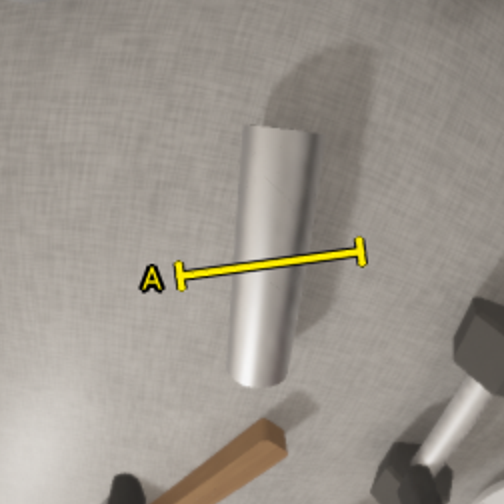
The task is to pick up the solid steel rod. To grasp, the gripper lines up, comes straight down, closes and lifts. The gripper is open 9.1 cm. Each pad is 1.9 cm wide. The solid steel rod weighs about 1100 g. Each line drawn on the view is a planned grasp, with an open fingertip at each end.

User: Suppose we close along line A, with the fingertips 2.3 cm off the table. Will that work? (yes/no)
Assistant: no
